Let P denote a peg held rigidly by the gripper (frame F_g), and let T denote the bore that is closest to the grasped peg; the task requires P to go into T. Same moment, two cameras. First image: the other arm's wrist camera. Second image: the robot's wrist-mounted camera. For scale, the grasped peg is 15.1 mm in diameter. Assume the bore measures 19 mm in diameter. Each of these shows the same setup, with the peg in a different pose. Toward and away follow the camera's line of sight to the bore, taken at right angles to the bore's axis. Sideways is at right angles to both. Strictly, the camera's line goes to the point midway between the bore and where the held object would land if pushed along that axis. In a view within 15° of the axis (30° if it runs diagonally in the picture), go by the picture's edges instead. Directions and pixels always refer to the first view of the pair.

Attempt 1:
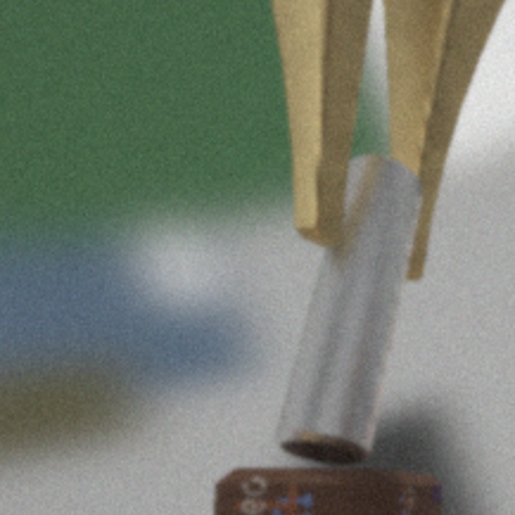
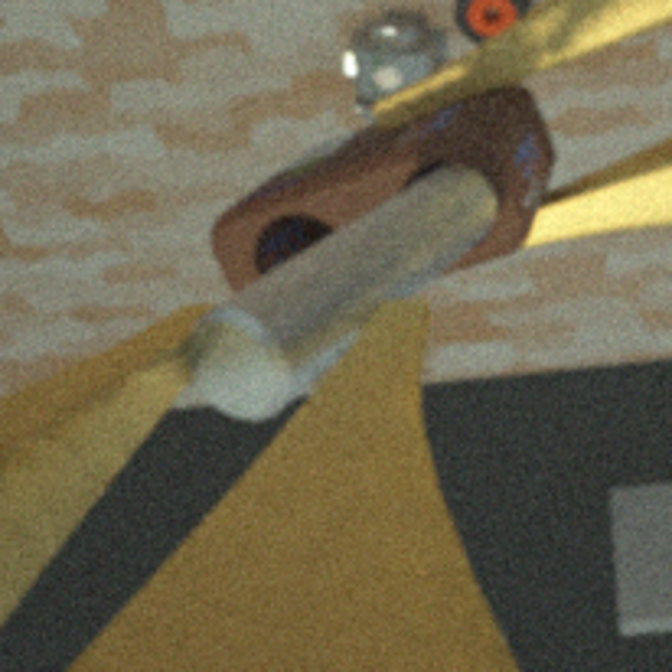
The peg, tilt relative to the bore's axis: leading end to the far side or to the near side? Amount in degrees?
Near side, 12.5°
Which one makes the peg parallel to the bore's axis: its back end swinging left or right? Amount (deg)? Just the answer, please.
Left, 9.8°
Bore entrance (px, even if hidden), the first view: (324, 470)
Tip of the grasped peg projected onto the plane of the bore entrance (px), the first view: (320, 469)

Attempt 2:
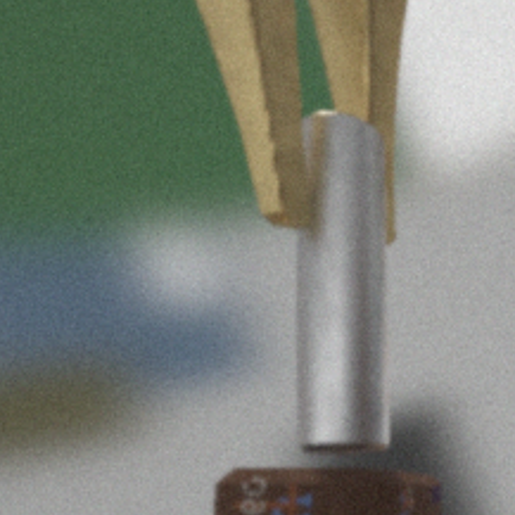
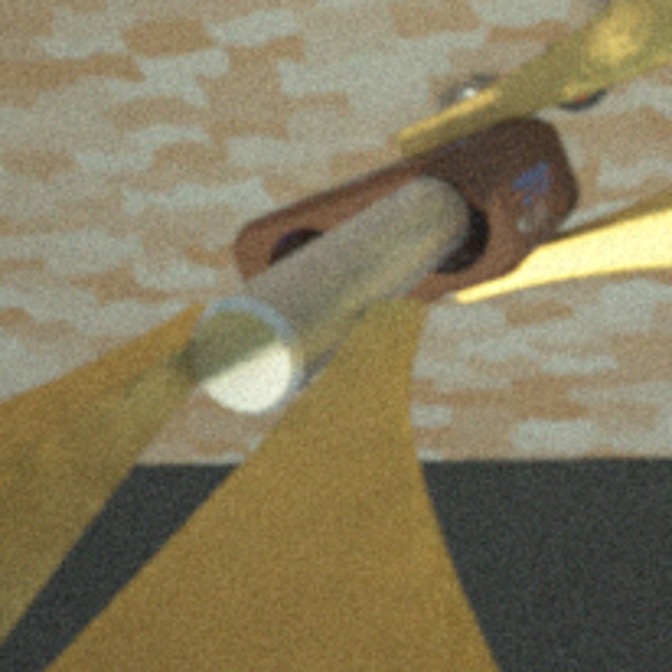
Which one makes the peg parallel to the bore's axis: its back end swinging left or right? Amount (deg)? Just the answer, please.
Right, 2.5°
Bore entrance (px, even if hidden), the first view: (324, 470)
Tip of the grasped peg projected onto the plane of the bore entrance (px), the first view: (343, 470)

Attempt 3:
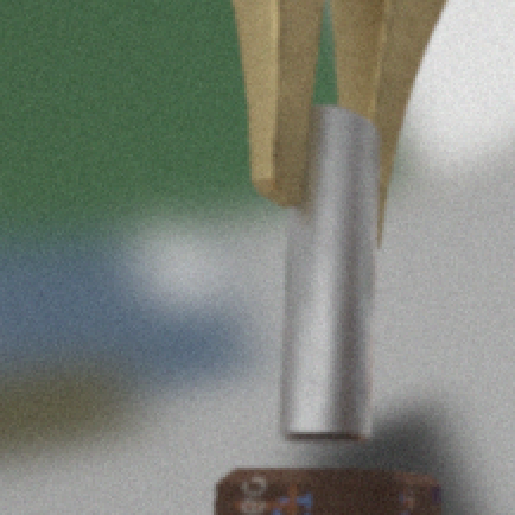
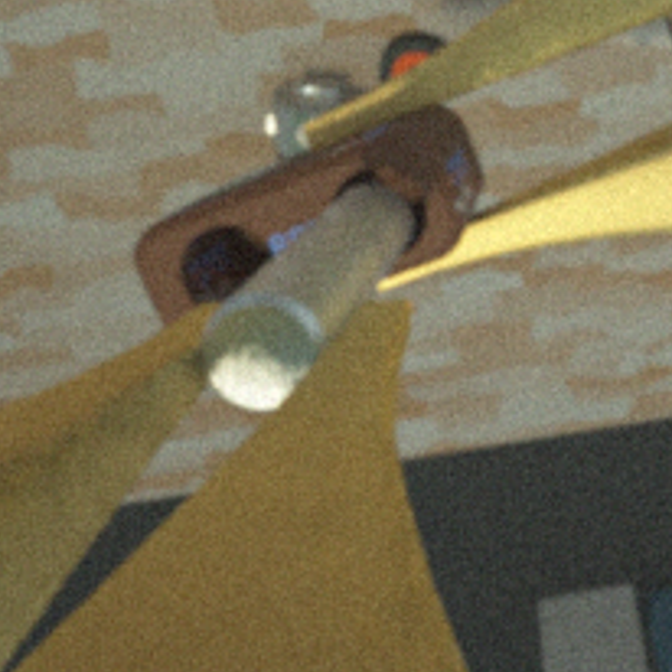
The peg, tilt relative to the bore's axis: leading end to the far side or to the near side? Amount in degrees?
0.0°
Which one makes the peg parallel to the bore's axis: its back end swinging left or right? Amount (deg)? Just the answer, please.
0.0°
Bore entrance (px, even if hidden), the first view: (324, 470)
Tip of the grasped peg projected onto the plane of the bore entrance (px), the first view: (324, 470)

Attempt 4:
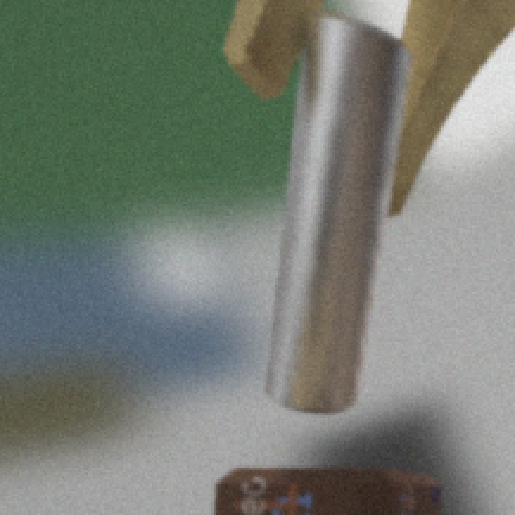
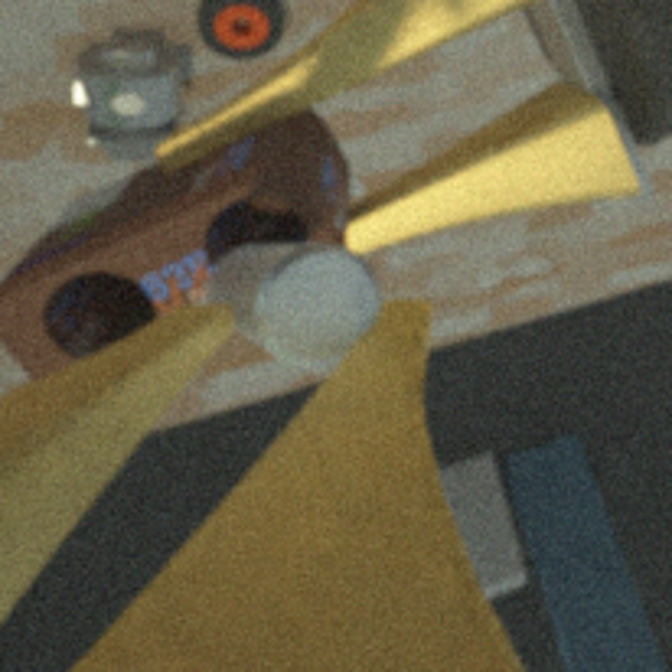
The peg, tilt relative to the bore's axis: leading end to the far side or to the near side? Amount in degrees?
Far side, 27.4°
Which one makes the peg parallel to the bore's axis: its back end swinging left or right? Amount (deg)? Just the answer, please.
Left, 4.9°
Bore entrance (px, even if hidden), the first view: (324, 470)
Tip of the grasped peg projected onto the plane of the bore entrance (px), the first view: (308, 470)
